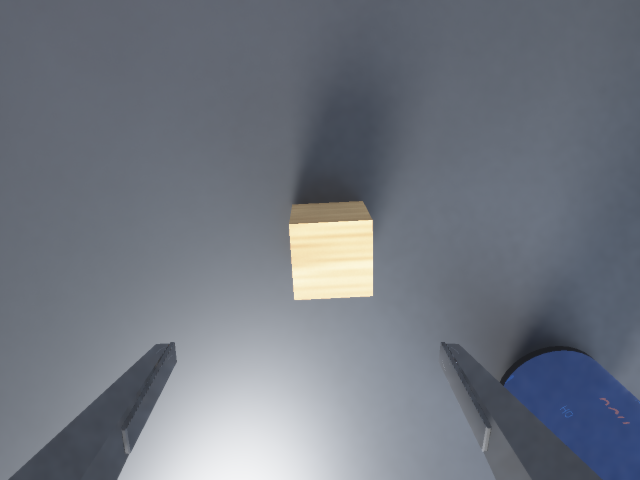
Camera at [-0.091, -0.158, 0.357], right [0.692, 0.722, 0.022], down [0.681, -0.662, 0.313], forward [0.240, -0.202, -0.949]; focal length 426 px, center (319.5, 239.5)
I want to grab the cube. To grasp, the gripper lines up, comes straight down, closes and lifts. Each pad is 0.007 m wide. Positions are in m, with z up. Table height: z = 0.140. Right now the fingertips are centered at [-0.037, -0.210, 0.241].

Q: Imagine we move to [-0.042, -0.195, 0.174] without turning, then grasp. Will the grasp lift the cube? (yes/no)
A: yes

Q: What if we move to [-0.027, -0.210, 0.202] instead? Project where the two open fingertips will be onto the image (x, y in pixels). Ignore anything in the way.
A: [225, 313] and [427, 313]

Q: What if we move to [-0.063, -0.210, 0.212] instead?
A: [145, 263] and [373, 264]
